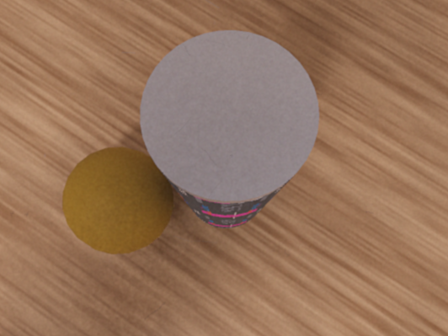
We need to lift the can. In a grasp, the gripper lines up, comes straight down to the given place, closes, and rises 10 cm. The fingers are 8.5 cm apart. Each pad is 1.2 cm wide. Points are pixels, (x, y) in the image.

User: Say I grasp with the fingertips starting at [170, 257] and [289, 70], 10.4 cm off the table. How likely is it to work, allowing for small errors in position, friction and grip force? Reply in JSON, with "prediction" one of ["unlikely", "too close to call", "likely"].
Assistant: {"prediction": "likely"}
